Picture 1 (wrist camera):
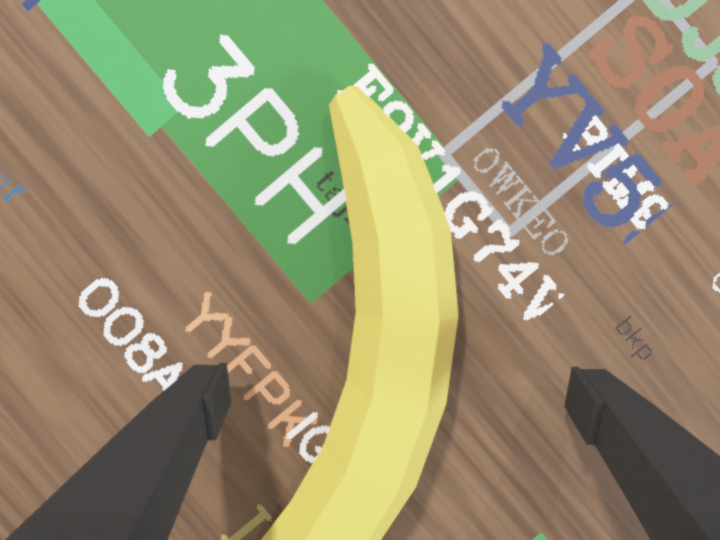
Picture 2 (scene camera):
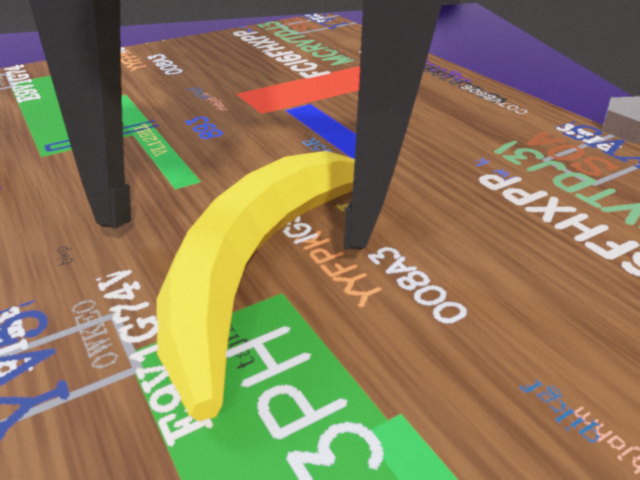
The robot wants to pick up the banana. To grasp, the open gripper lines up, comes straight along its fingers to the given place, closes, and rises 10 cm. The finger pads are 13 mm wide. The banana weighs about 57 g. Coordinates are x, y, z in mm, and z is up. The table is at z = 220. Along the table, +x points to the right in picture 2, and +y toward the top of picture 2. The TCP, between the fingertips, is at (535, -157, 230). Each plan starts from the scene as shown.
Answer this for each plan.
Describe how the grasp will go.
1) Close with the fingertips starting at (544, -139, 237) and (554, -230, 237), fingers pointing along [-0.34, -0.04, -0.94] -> A finger hits the banana on the way in.
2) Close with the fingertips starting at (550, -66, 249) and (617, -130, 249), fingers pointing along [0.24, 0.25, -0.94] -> The fingers miss it, and close on air.
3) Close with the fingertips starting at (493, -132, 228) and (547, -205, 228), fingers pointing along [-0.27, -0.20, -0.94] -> It's held firmly, and lifts cleanly.
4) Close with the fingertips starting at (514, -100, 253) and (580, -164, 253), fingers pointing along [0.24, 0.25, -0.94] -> The fingers miss it, and close on air.
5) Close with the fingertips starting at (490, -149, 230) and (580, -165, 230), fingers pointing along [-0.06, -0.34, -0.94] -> It's held firmly, and lifts cleanly.
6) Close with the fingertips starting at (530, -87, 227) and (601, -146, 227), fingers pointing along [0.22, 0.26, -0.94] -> It's held firmly, and lifts cleanly.
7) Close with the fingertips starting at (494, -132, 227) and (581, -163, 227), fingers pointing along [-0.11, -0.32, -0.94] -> It's held firmly, and lifts cleanly.
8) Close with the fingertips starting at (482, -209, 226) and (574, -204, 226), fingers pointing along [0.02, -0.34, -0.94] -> It's held firmly, and lifts cleanly.
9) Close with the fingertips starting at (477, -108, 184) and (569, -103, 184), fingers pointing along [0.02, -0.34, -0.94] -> A finger hits the table on the way in.
